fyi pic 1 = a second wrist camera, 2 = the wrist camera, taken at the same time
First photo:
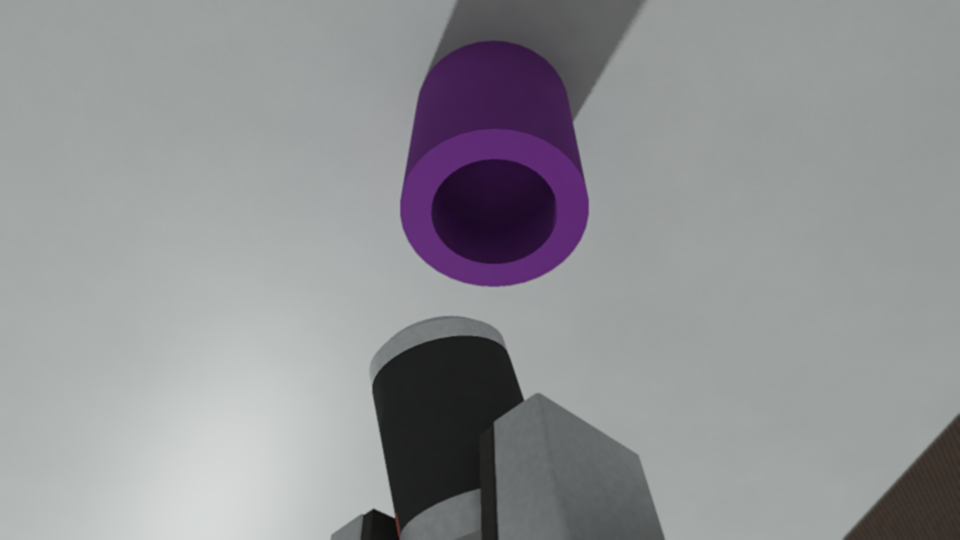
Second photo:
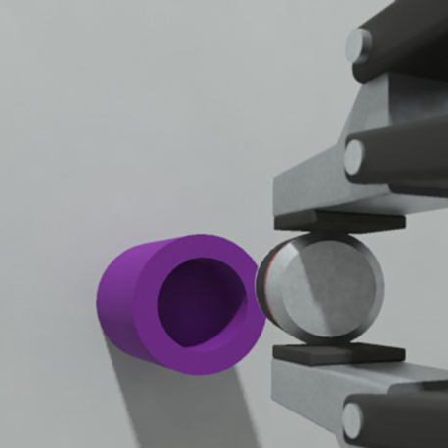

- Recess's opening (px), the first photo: (494, 214)
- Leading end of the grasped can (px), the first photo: (435, 349)
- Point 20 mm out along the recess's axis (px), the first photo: (495, 280)
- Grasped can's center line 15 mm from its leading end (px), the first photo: (458, 439)
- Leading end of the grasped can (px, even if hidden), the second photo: (301, 285)
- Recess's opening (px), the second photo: (203, 304)
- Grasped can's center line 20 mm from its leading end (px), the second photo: (316, 287)
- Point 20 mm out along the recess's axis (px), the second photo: (233, 306)
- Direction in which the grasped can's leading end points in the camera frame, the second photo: [-0.19, 0.01, 0.98]
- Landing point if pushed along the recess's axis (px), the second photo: (232, 285)
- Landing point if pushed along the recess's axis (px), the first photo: (446, 206)
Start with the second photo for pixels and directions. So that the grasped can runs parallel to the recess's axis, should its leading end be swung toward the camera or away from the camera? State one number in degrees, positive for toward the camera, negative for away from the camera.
19
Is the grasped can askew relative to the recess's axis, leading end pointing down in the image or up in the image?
Up
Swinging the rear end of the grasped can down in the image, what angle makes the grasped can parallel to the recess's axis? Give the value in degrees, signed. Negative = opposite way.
-2
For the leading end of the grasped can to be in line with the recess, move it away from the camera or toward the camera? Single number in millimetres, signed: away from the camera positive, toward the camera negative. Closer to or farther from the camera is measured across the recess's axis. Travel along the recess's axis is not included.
-8
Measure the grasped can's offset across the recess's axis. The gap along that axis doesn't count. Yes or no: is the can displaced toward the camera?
No
